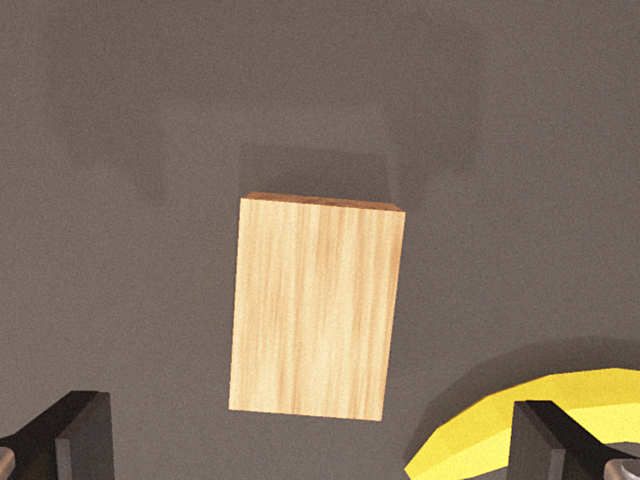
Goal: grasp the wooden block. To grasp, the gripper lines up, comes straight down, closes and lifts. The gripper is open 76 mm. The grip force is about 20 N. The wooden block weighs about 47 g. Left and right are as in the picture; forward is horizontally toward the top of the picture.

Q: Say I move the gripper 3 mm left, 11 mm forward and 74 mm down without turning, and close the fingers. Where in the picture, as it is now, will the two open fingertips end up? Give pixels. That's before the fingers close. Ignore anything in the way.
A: (194, 286) and (417, 291)

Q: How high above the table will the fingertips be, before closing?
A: 5 mm

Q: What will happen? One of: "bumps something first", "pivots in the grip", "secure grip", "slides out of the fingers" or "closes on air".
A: secure grip
